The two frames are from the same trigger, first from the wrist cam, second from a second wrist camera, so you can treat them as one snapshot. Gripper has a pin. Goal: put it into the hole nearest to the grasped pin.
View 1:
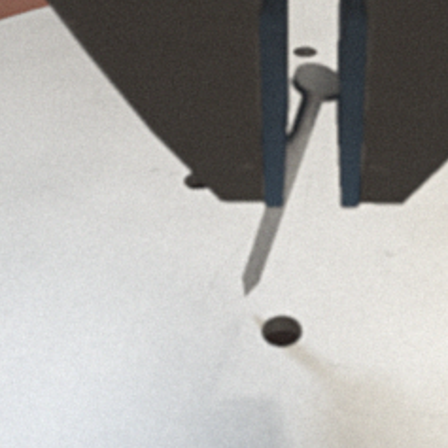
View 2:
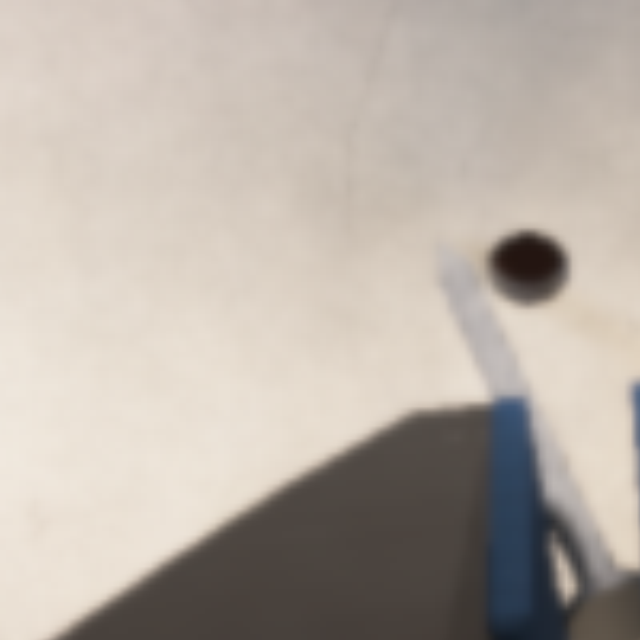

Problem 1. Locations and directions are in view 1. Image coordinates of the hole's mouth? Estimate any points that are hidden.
(281, 330)

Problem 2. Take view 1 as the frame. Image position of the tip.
(245, 295)

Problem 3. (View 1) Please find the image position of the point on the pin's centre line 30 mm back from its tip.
(315, 89)

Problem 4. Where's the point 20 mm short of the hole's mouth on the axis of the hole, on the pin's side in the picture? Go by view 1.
(279, 185)

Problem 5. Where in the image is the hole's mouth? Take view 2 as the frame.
(528, 268)

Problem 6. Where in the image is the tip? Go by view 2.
(441, 245)

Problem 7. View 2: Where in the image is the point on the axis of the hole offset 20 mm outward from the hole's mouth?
(530, 471)

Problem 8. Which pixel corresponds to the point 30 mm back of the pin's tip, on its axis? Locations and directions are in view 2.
(610, 603)

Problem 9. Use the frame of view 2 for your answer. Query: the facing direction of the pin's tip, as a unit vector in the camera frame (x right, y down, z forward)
[-0.32, -0.64, 0.69]

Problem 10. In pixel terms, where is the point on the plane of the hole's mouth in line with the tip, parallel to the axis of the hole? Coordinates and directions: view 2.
(442, 227)

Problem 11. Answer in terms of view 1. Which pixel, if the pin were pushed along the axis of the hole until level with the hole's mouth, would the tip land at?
(246, 308)

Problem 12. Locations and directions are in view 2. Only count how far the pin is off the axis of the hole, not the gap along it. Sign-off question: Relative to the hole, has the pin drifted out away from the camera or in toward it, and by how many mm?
In toward the camera, 2 mm

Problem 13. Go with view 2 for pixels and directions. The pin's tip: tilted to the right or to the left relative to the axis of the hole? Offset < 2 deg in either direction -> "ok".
Left

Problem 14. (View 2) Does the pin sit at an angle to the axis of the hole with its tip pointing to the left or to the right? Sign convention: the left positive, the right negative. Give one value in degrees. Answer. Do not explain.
15.6

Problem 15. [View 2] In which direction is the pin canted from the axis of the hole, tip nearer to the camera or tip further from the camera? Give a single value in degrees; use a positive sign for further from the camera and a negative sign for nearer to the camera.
-3.9

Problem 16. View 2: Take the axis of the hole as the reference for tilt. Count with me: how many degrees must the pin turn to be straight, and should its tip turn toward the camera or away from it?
3.9 degrees, away from the camera.
